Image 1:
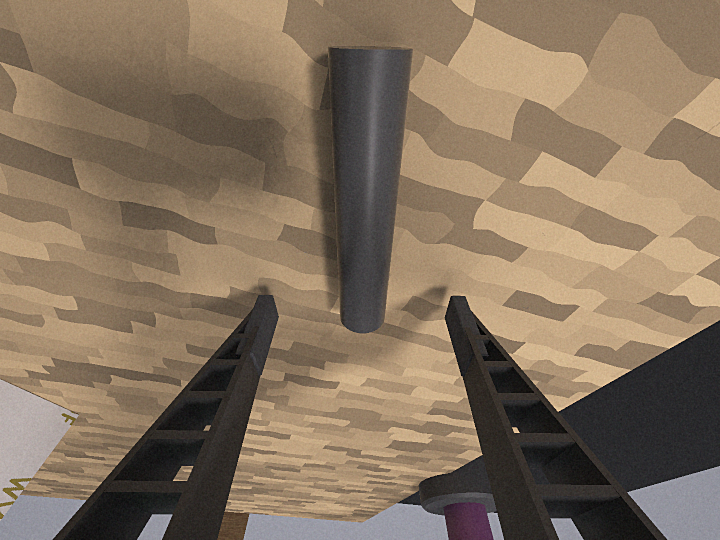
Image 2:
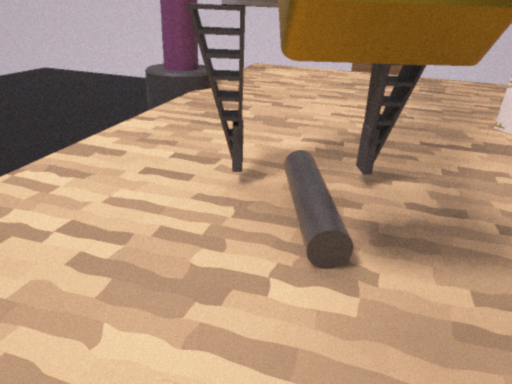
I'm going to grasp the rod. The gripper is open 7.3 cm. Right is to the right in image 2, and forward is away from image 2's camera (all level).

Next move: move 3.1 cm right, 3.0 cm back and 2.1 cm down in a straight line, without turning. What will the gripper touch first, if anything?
The table
